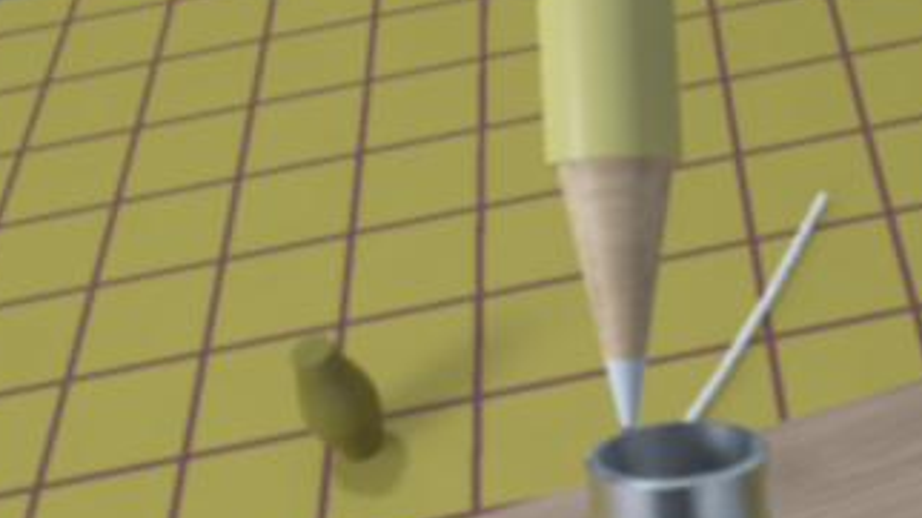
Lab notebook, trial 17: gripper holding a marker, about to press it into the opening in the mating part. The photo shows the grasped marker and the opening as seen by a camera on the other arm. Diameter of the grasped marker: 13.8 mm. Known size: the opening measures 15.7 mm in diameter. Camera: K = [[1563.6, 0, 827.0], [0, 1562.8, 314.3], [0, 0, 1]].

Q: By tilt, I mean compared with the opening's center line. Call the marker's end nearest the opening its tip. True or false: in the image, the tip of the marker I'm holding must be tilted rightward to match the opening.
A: True
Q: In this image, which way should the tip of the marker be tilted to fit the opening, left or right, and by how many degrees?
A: Right, 2 degrees
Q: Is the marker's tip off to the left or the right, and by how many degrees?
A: The left, 2°
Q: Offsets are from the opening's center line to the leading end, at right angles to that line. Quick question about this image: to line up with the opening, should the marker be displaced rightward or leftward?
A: It should be displaced rightward.
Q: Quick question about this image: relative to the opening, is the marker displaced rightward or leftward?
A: It's displaced leftward.
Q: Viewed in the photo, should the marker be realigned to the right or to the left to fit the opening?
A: Right
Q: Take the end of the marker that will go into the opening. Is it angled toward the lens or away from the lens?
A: Toward the lens
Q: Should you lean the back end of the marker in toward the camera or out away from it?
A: toward
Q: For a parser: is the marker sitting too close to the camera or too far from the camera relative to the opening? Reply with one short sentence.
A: It is too far from the camera.
